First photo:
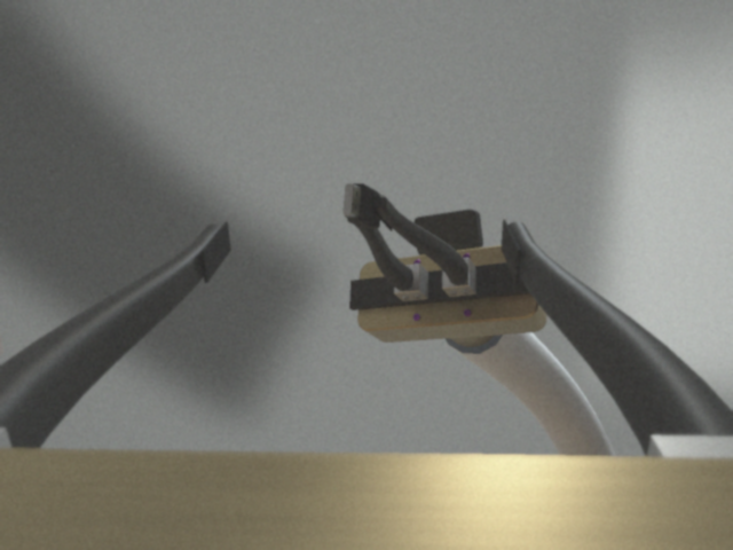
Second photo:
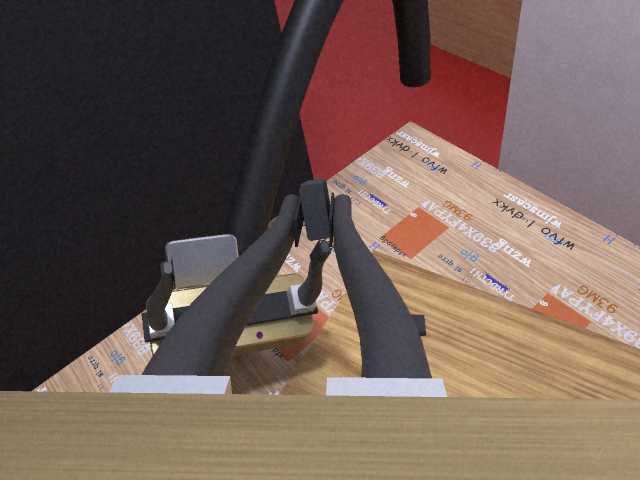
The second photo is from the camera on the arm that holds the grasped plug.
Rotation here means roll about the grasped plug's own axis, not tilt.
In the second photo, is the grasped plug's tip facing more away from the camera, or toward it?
away

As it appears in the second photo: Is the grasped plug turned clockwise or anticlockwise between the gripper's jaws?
anticlockwise

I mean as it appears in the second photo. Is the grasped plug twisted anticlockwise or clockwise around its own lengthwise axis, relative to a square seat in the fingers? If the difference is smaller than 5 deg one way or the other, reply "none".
anticlockwise

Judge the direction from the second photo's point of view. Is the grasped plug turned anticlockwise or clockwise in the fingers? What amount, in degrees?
8.9 deg anticlockwise

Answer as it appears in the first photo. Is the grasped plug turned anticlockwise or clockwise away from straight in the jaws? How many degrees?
8.9 deg clockwise
